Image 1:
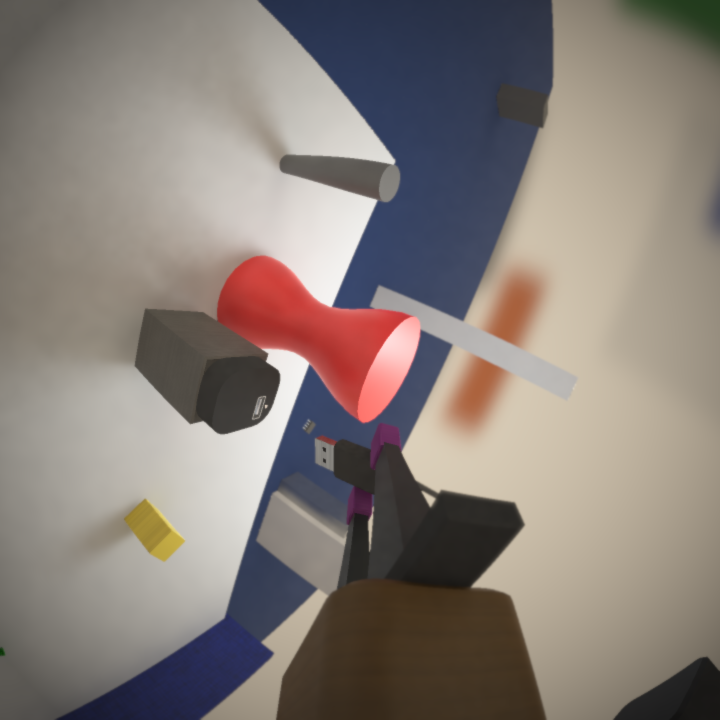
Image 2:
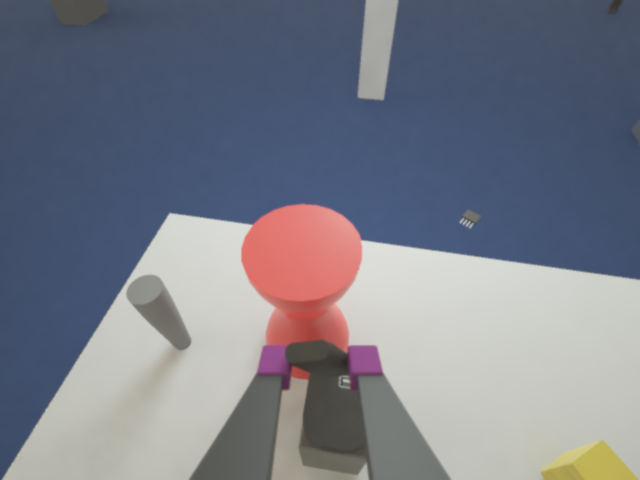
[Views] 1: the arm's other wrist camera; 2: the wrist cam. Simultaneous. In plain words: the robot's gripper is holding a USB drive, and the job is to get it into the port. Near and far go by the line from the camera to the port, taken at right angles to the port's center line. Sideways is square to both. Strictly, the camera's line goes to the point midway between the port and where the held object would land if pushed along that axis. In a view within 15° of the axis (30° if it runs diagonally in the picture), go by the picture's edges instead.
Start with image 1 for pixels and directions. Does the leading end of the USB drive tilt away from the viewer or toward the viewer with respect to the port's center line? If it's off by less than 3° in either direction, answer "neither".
away
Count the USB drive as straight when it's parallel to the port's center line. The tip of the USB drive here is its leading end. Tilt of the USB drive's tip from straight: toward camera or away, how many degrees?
Away, 20°
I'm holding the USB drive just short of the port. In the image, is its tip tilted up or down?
Down
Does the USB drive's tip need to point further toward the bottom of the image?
No
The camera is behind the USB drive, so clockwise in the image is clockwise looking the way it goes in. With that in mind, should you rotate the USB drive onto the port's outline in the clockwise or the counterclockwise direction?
Rotate it in the clockwise direction.
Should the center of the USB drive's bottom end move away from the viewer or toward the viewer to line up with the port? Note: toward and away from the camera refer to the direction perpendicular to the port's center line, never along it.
away
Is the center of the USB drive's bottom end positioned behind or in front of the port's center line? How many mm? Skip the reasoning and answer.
in front, 12 mm
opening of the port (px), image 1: [258, 407]
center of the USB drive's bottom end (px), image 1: [318, 449]
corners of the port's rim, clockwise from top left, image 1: [258, 398], [265, 396], [259, 417], [252, 418]
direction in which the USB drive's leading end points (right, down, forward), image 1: [-0.79, -0.15, 0.59]
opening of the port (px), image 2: [351, 382]
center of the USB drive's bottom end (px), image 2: [341, 370]
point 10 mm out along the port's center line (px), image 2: [353, 376]
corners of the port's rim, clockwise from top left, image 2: [341, 376], [363, 380], [363, 389], [340, 385]
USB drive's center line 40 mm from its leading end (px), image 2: [309, 352]
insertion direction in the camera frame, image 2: [0.00, 0.64, 0.77]
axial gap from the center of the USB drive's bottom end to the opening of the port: 45 mm
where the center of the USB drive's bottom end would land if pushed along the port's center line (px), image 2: [337, 400]
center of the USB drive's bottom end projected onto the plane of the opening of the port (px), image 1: [248, 399]
